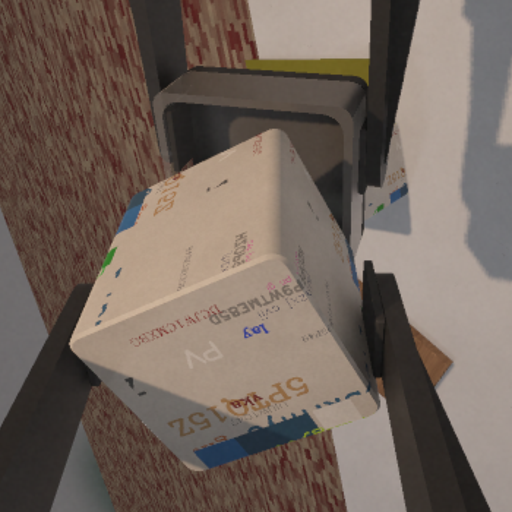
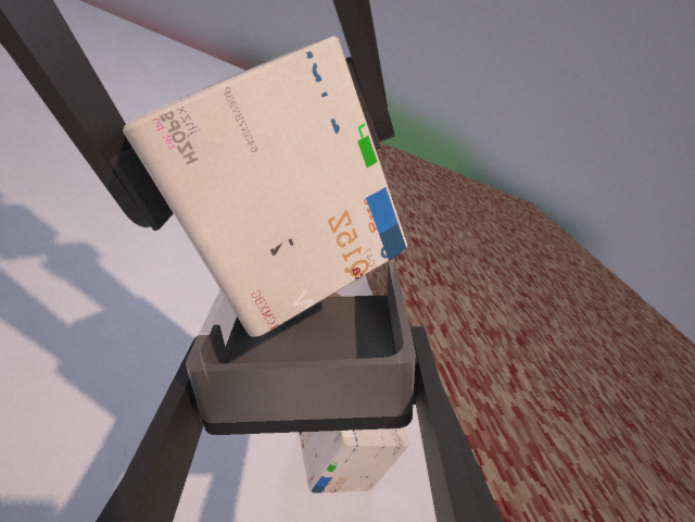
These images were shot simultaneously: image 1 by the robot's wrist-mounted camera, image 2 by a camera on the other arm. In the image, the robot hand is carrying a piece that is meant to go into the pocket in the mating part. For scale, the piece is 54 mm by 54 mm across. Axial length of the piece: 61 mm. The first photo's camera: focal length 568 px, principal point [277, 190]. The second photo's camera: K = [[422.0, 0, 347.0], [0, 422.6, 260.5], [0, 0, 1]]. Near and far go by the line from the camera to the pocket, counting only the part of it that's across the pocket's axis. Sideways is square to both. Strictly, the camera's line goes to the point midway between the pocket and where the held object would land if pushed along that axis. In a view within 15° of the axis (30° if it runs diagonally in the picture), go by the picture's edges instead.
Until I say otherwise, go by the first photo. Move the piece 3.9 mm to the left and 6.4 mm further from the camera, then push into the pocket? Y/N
No. That move goes the wrong way. Tilt the piece's back end 15° to the left and 10° further from the camera, pivoting on its leading end. Turn it 25° clockwise, as seen from its back end. Move the piece 3.9 mm to the left and 6.4 mm nearer to the camera. Then push it straight in.
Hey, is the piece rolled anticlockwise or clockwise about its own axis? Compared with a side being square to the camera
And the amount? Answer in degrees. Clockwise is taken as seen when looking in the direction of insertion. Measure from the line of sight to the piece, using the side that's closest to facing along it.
34° anticlockwise
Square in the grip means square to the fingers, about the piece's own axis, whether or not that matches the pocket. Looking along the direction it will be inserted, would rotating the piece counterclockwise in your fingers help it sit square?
No
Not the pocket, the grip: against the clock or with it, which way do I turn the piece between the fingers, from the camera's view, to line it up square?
with
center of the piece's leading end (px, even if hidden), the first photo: [244, 228]
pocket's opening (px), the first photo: [254, 191]
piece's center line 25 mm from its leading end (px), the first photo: [240, 278]
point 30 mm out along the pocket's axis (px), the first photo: [218, 245]
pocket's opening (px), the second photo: [307, 300]
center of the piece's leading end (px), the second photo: [306, 263]
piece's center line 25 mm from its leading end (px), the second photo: [275, 198]
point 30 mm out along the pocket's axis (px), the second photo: [298, 218]
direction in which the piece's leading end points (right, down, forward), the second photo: [0.35, 0.82, 0.46]
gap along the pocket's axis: 10.3 mm
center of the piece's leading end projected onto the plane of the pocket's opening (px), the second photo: [308, 288]
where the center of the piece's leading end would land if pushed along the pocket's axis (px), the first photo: [255, 210]
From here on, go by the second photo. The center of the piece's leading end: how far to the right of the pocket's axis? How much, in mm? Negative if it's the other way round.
0.9
